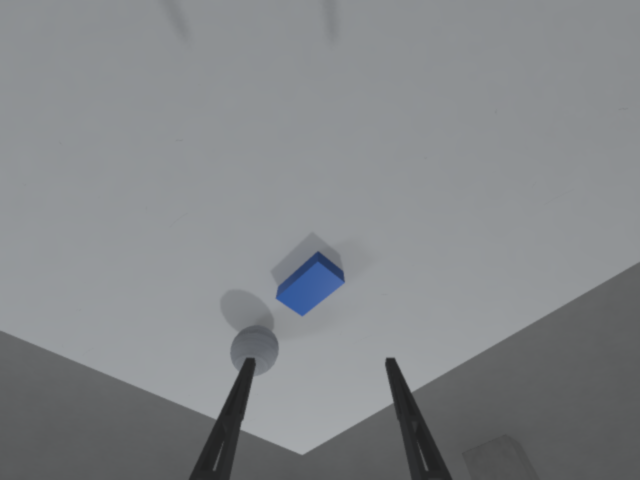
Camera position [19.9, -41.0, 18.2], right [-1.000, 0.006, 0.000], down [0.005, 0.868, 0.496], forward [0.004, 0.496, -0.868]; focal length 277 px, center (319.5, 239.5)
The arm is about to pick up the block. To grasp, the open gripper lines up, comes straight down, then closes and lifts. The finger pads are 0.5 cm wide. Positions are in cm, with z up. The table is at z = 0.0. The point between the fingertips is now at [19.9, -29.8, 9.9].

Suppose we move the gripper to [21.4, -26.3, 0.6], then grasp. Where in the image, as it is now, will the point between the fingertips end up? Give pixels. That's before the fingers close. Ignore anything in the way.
[301, 289]

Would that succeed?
Yes
